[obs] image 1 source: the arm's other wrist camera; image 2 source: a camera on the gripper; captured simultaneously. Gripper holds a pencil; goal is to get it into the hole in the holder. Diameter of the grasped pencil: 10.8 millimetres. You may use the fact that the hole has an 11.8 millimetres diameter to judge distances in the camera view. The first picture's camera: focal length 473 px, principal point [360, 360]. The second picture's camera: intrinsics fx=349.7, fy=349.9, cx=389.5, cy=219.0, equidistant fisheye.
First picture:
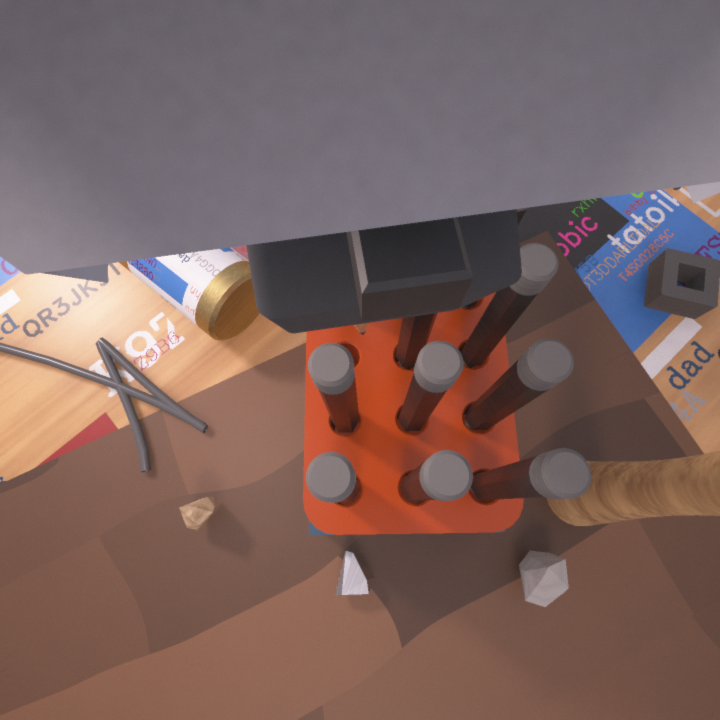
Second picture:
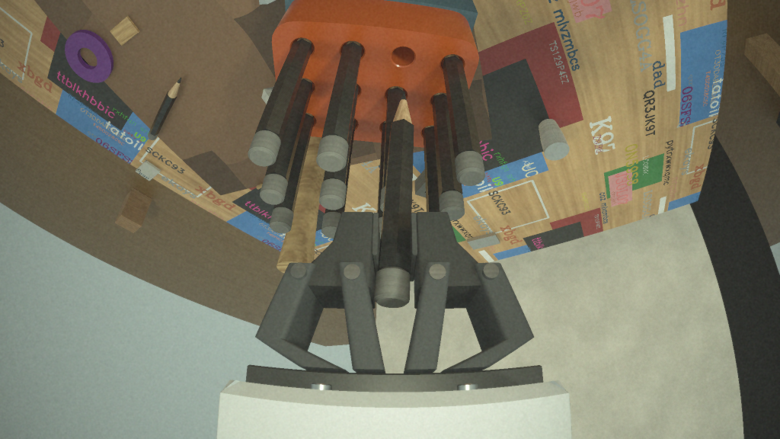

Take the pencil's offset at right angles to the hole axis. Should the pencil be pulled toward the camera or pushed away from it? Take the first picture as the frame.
pulled

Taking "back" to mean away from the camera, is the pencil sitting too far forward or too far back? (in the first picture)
too far back

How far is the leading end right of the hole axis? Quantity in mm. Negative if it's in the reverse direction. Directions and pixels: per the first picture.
+7.4

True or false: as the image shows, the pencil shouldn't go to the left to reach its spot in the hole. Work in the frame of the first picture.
False

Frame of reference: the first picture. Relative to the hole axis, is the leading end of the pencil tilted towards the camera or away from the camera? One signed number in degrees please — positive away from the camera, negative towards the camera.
+2

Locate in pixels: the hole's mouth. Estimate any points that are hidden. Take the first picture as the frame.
[345, 356]

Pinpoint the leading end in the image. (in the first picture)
[362, 333]

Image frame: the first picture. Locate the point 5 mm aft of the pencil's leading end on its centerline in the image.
[362, 329]

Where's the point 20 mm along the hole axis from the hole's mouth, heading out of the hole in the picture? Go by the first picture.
[342, 339]

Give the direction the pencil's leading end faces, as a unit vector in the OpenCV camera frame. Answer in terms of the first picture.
[0.05, 0.26, 0.96]

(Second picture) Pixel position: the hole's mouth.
[403, 57]

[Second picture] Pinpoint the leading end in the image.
[403, 94]

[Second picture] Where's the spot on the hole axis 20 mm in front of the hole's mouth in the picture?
[403, 79]

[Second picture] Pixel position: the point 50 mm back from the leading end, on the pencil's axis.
[399, 172]

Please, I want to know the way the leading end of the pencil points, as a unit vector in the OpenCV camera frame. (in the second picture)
[0.06, -0.83, 0.55]

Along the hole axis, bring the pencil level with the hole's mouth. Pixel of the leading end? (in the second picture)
[403, 69]

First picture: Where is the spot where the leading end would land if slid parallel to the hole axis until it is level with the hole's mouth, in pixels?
[363, 352]
